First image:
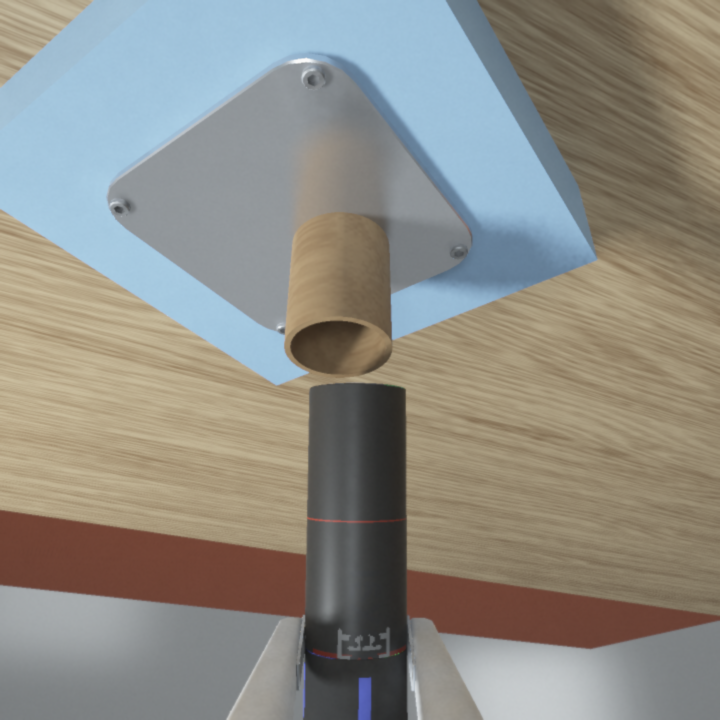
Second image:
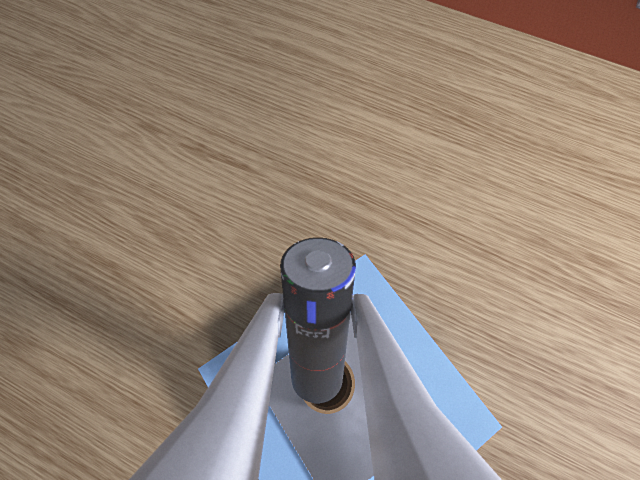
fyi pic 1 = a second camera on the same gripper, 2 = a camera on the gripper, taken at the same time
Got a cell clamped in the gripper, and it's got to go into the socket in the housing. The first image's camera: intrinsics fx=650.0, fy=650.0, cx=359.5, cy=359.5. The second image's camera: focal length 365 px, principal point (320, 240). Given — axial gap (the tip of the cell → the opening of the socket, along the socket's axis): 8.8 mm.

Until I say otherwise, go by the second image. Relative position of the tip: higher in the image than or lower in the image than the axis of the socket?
Higher
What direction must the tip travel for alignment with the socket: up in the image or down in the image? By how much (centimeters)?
0.20 cm down
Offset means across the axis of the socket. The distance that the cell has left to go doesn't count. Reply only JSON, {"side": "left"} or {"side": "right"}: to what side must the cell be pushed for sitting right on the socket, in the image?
{"side": "right"}
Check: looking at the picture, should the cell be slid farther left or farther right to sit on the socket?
Farther right
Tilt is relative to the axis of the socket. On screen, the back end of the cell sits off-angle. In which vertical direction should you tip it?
Down
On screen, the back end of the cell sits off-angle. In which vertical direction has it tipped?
Up
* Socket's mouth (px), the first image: (338, 349)
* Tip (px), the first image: (357, 387)
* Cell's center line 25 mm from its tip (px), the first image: (356, 505)
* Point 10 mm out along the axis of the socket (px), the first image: (337, 387)
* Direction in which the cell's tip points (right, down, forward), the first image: [0.01, -0.99, 0.16]
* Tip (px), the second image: (317, 377)
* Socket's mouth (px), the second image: (327, 383)
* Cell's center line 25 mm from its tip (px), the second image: (317, 346)
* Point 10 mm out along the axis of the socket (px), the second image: (327, 382)
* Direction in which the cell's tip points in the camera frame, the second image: [-0.01, 0.72, 0.70]
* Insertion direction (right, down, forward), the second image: [-0.01, 0.37, 0.93]
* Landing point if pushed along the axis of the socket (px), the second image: (317, 378)
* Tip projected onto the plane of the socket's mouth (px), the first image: (357, 354)
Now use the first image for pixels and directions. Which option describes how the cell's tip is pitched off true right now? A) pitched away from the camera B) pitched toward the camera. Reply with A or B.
B
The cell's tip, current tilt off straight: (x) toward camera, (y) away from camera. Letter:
x
